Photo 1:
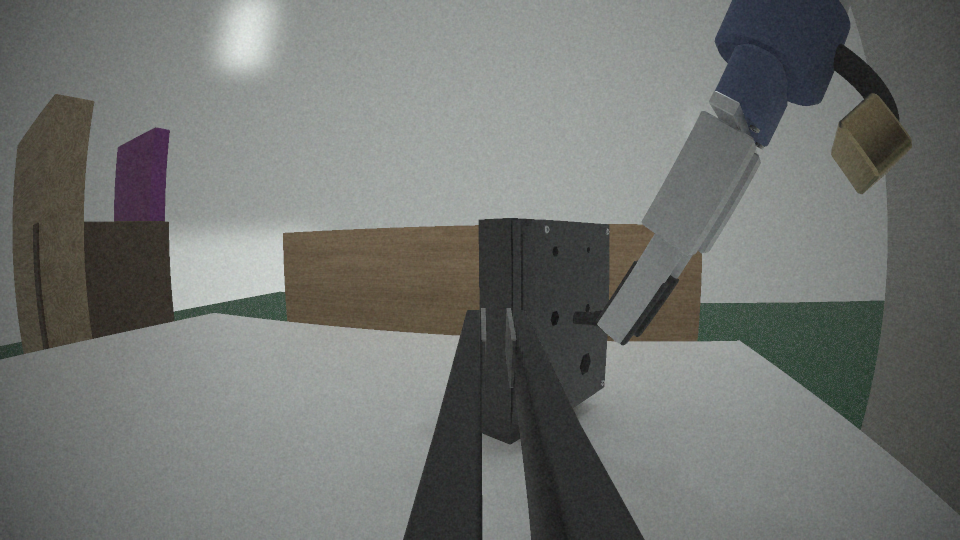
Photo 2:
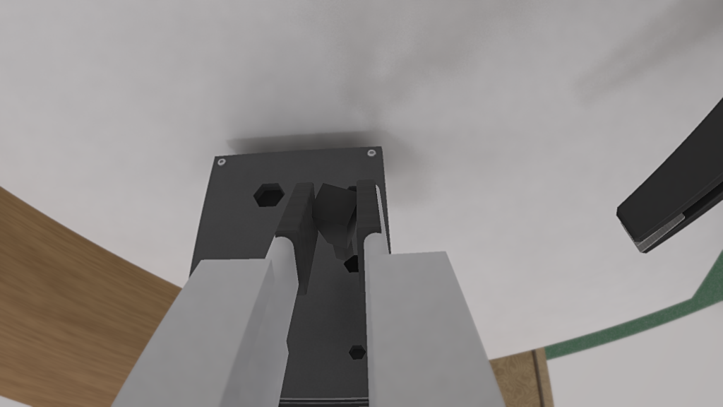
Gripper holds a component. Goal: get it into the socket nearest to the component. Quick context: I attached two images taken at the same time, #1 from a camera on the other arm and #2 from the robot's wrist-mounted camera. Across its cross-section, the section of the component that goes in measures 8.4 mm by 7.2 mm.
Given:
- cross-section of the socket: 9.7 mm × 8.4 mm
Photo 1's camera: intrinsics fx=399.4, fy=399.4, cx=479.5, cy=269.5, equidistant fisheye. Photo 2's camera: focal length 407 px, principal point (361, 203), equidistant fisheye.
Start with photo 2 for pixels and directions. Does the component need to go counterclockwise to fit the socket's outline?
Yes
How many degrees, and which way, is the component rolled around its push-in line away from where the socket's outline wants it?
22° clockwise.
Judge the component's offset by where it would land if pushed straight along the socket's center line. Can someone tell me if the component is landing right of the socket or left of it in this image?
It's landing left of it.
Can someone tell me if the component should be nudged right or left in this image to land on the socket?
It should be nudged right.
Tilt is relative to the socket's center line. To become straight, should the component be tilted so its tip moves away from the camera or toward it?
It should be tilted so its tip moves toward the camera.
